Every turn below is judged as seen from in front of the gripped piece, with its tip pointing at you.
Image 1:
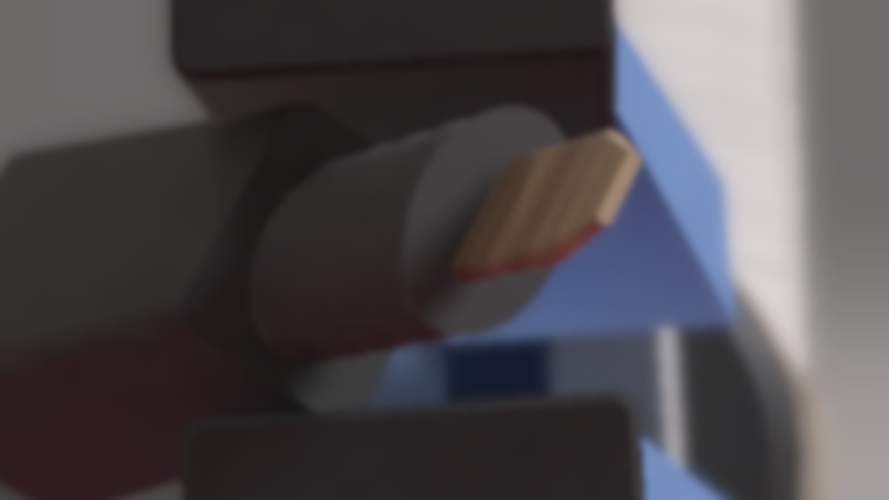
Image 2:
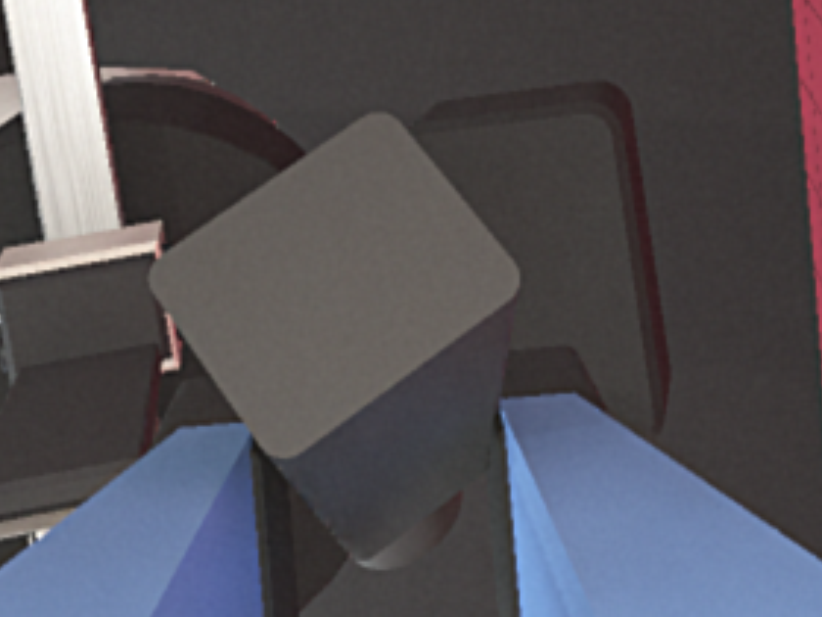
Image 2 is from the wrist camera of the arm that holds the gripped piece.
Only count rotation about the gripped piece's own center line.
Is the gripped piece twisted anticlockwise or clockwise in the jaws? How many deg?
Clockwise, 31 degrees
